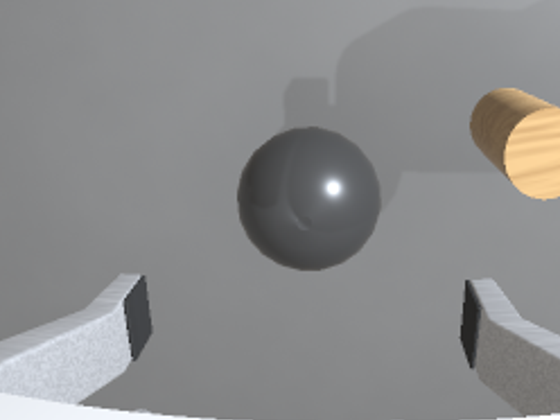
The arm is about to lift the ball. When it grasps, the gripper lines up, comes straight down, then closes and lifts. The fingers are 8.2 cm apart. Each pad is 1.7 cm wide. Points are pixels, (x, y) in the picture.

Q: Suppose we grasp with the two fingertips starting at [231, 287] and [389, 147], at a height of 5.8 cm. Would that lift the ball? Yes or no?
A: No
